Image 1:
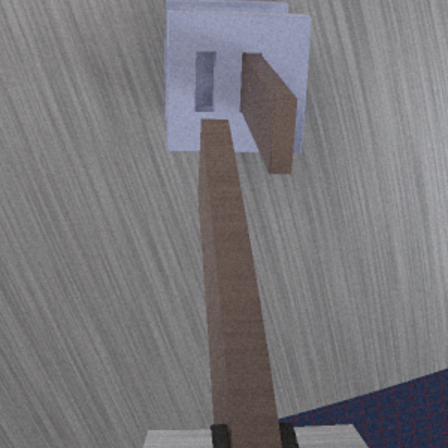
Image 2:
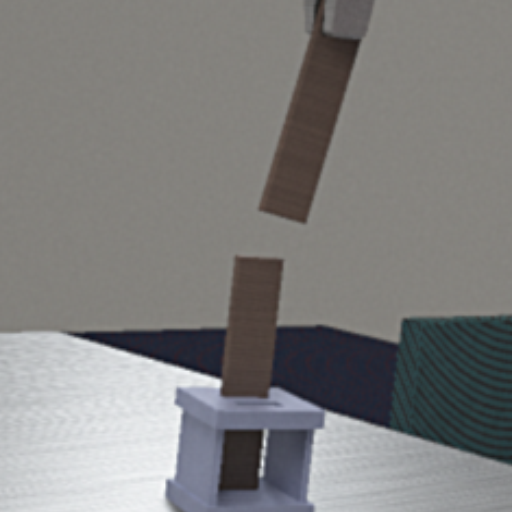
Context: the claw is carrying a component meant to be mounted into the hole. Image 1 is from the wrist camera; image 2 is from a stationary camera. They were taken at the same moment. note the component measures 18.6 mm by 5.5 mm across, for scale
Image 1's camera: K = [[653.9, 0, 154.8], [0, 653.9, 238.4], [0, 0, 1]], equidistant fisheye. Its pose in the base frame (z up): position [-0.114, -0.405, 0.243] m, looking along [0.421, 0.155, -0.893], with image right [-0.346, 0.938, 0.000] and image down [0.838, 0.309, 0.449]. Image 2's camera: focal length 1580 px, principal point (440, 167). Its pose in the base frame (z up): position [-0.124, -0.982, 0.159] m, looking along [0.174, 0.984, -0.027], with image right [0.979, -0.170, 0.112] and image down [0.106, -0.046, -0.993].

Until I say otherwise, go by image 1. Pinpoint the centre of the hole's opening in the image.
(205, 82)
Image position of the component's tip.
(212, 158)
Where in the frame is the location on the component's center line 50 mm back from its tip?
(233, 338)
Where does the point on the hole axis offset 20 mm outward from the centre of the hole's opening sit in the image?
(210, 97)
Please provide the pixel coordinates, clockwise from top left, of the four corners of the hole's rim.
(196, 51), (216, 51), (214, 112), (194, 111)
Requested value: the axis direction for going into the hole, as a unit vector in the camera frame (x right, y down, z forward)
[0.00, -0.45, 0.89]
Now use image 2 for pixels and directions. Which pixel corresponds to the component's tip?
(281, 217)
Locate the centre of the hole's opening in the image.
(258, 403)
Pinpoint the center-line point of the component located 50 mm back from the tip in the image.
(319, 92)
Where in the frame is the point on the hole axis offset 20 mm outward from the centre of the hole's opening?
(264, 352)
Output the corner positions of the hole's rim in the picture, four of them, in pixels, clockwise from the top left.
(232, 402), (278, 402), (284, 405), (238, 405)
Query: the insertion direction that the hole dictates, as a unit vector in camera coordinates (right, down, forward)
[-0.11, 0.99, 0.03]
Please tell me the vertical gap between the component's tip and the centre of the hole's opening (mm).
73 mm
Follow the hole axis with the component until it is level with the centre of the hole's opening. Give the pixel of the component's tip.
(261, 406)
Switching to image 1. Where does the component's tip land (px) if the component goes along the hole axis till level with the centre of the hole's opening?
(193, 80)
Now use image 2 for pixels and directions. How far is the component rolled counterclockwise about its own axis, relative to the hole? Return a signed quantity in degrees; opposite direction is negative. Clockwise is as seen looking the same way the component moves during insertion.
0.3
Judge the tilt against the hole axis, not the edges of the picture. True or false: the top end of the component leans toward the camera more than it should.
False
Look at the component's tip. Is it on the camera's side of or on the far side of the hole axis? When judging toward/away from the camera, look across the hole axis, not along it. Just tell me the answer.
camera's side
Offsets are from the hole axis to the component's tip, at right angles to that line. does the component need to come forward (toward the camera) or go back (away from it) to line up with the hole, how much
back, 4 mm
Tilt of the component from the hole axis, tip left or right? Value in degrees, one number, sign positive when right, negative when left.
-10.5
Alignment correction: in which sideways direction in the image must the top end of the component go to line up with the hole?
Left
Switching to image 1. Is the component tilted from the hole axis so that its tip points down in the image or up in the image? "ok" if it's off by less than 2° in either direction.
up
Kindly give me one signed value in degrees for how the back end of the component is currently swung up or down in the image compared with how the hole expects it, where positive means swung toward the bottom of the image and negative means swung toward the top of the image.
+11.4°
